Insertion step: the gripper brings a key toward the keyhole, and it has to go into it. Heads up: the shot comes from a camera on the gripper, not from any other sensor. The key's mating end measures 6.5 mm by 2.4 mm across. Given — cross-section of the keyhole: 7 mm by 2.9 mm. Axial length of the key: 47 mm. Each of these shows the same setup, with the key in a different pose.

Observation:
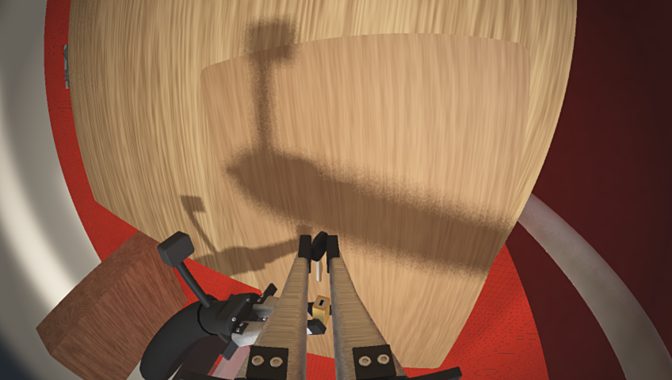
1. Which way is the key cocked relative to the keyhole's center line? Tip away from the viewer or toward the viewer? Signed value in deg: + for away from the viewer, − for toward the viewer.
-1
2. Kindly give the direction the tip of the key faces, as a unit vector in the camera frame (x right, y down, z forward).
[-0.03, 0.91, 0.41]

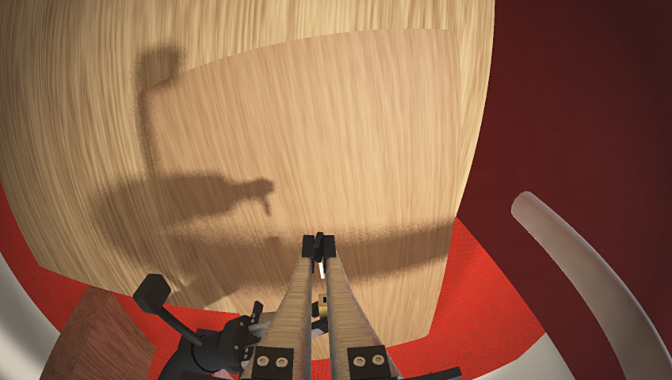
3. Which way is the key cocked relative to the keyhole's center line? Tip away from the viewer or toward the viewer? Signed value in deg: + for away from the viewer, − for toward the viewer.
+6
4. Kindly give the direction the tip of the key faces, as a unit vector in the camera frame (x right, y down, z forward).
[0.06, 0.85, 0.52]

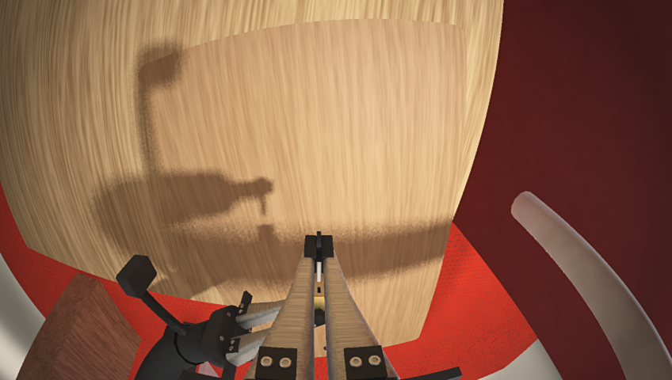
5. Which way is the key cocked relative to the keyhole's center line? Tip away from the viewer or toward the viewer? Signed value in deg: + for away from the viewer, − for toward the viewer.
0
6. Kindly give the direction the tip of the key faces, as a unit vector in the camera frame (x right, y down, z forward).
[-0.03, 0.91, 0.41]

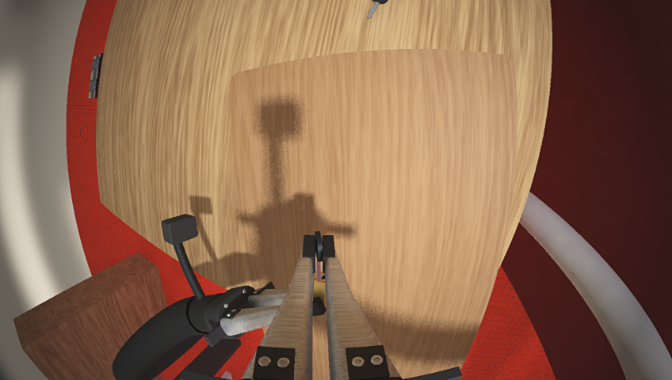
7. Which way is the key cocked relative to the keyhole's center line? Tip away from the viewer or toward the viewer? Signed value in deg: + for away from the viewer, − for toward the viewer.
+12
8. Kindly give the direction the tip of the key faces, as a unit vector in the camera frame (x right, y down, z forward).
[-0.03, 0.91, 0.41]

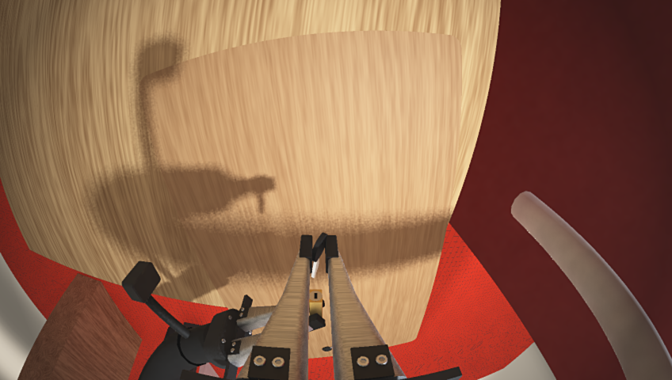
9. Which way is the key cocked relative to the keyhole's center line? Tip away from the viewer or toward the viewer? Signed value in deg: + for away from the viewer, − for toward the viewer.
+8
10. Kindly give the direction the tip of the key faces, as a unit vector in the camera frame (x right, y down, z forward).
[-0.17, 0.84, 0.52]

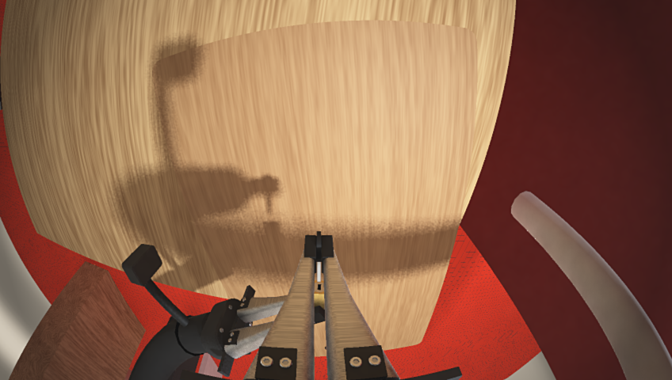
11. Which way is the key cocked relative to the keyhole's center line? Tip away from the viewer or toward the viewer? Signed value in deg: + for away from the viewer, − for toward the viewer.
0
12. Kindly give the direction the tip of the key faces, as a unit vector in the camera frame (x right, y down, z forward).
[-0.03, 0.91, 0.41]

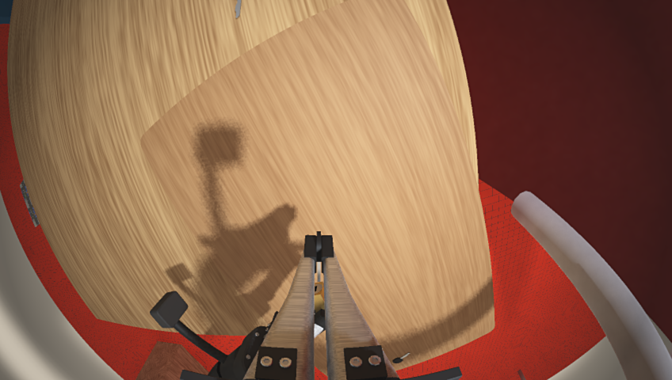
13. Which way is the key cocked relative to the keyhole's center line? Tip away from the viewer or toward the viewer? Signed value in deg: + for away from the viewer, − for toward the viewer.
+14
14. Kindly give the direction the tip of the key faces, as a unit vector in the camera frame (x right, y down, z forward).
[-0.03, 0.91, 0.41]

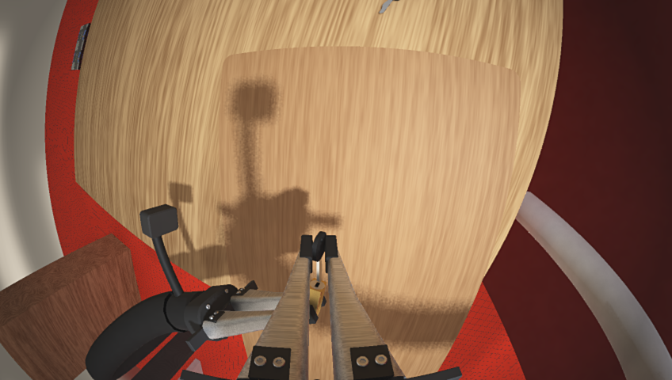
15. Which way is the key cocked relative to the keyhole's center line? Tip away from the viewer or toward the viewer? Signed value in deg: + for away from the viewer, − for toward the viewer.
+11
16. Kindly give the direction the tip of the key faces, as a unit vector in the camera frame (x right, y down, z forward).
[-0.03, 0.91, 0.41]
